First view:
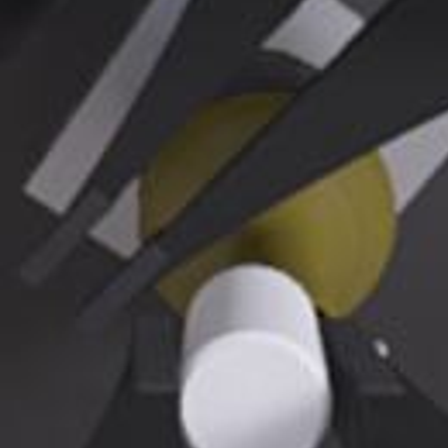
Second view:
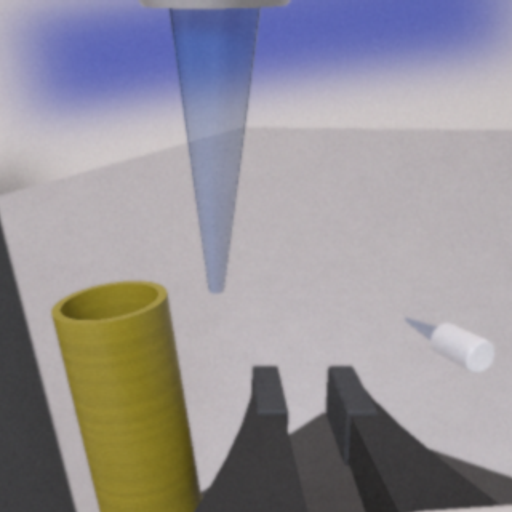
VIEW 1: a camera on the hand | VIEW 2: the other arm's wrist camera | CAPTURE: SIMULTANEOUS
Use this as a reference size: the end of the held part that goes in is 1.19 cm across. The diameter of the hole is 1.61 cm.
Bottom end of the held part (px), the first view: (249,267)
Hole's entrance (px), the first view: (294,338)
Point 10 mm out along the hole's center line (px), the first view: (300,359)
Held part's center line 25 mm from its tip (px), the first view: (250,302)
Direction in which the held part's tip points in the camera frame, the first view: [0.11, -0.31, 0.94]
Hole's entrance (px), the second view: (109,300)
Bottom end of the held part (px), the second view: (216,290)
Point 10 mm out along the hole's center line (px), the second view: (97,241)
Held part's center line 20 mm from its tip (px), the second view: (215,157)
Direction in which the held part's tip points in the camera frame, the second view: [0.01, 0.88, 0.48]
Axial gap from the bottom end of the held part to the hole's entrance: 1.3 mm
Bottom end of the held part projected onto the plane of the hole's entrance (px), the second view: (217,298)
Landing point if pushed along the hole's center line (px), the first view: (248,264)
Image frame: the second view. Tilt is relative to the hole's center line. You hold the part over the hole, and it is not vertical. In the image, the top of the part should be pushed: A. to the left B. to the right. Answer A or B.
A
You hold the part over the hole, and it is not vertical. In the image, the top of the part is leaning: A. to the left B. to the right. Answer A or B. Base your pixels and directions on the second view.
B
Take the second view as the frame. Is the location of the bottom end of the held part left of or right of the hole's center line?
Right
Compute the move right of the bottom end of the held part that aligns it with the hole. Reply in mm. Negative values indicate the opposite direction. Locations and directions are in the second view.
-16.9
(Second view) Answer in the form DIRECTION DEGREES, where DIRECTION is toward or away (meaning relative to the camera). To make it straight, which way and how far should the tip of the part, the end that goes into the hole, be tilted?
toward 3
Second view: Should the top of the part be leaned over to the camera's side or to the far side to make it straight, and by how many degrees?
To the far side, 3 degrees.
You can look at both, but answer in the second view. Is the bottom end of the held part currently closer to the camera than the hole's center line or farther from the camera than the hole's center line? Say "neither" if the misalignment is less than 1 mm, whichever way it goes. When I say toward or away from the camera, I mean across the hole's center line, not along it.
Closer
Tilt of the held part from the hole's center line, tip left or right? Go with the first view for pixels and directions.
Right
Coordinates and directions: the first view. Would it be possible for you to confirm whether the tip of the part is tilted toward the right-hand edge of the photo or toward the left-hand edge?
It is tilted toward the right-hand edge.
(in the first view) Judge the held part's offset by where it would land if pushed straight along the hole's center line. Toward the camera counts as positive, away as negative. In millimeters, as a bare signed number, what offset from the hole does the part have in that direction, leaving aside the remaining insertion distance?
17.5
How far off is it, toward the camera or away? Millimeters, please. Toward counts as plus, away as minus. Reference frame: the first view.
+17.5 mm
